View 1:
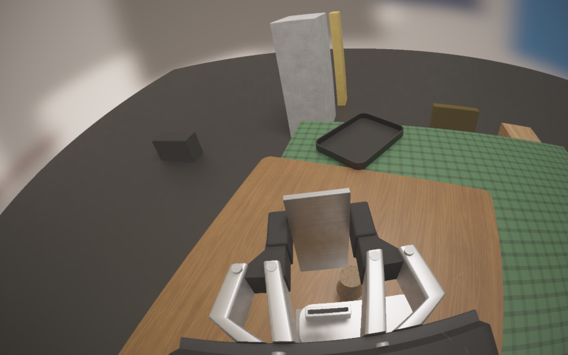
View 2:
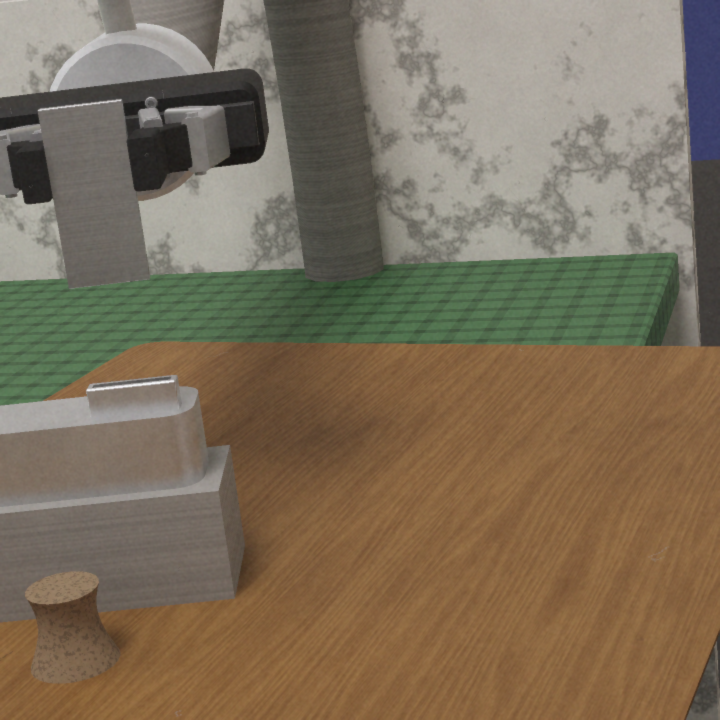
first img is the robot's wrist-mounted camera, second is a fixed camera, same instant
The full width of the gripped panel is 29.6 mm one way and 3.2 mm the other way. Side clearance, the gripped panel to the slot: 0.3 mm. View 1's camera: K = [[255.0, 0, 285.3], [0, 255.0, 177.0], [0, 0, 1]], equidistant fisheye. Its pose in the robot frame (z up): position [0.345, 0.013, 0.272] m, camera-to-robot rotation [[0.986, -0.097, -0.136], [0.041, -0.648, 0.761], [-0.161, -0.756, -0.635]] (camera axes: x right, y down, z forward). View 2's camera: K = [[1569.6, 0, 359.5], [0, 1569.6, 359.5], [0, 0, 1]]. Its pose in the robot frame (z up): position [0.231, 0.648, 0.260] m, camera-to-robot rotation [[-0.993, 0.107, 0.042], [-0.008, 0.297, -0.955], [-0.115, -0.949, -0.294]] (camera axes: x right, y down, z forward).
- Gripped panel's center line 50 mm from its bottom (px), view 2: (87,147)
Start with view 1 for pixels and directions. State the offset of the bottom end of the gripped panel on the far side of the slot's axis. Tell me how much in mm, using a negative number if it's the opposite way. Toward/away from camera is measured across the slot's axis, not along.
14.3
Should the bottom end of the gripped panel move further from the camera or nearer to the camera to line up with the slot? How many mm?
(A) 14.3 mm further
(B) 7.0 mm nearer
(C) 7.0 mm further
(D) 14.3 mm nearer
D
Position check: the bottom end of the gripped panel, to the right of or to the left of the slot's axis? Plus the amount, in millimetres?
Left, 0.4 mm
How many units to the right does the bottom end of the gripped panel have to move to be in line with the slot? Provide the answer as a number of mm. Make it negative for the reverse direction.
0.4
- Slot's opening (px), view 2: (131,382)
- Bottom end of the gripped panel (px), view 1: (323,267)
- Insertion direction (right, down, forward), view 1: [0.16, 0.76, 0.63]
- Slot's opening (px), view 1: (328,310)
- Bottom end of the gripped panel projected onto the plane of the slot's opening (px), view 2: (128,393)
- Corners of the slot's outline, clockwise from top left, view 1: (307,309), (348,306), (348,311), (307,314)
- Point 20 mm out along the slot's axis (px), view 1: (327,301)
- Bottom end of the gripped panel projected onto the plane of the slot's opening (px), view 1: (326,293)
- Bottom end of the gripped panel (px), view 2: (109,283)
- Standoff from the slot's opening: 42.9 mm
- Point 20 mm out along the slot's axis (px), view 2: (123,332)
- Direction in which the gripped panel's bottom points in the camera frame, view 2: [0.11, 0.95, 0.29]
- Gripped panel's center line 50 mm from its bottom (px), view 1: (319,216)
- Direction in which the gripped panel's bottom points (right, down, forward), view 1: [0.16, 0.76, 0.63]
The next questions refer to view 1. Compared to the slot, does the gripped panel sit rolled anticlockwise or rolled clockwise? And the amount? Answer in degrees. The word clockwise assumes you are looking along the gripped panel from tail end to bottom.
Anticlockwise, 1.8°
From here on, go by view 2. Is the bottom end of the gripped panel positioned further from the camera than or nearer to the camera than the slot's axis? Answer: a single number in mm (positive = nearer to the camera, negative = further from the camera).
14.2
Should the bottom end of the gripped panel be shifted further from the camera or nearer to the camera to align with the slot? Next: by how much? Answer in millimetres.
Further, 14.2 mm
